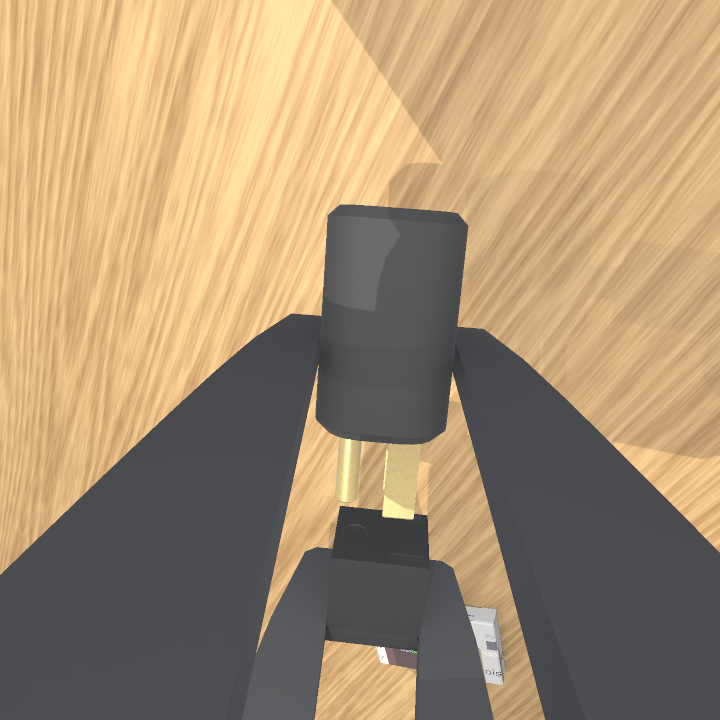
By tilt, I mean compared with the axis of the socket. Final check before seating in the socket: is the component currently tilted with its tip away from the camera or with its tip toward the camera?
It is tilted with its tip 12° toward the camera.
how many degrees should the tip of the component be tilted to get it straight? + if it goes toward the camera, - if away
-12°
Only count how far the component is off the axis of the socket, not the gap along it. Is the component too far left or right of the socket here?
left
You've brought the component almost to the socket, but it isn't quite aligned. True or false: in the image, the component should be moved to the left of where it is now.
False
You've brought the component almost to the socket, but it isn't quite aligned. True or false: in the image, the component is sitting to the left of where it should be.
True
